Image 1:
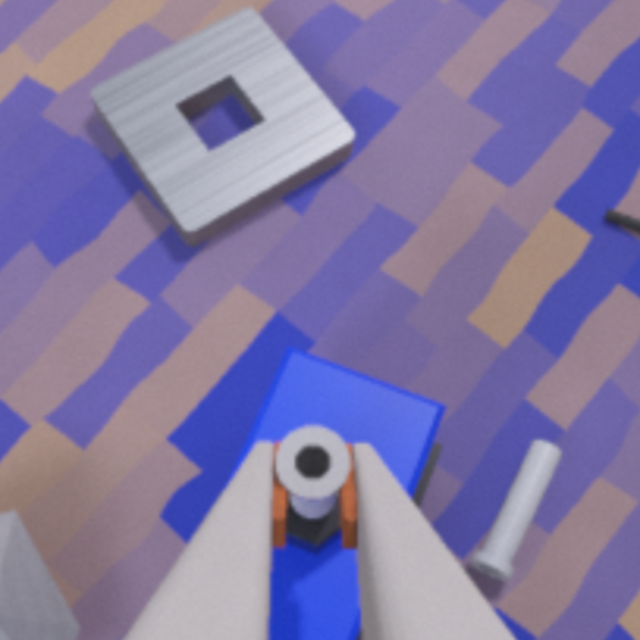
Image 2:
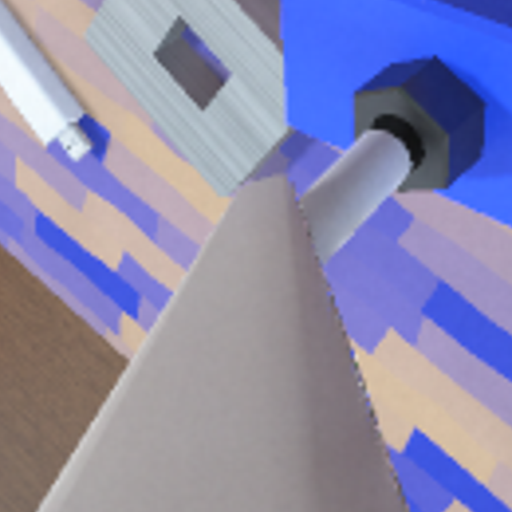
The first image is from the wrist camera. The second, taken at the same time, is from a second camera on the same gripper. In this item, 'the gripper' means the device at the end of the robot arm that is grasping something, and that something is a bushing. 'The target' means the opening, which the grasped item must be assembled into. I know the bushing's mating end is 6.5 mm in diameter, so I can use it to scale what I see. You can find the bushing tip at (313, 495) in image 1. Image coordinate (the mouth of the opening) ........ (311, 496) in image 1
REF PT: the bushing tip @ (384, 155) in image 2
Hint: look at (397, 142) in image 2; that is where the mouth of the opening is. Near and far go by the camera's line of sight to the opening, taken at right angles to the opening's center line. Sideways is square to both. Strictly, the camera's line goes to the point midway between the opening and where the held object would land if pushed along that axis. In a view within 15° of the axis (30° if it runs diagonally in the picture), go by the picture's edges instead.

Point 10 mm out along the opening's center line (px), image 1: (313, 479)
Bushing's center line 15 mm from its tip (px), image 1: (313, 479)
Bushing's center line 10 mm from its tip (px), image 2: (335, 206)
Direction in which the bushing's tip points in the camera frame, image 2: [0.57, -0.46, 0.68]
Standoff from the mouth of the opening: 3.2 mm
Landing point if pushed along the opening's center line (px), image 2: (401, 141)
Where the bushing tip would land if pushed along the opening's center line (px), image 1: (312, 500)
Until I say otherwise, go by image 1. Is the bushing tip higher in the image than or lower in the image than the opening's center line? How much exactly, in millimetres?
0.7 mm lower
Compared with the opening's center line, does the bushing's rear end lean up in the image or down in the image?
Down
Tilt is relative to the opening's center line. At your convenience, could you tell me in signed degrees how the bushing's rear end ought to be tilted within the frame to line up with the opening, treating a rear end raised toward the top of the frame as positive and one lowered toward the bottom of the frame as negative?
+5°
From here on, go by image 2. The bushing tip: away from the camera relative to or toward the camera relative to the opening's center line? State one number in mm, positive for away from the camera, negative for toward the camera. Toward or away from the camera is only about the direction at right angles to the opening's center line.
-0.7
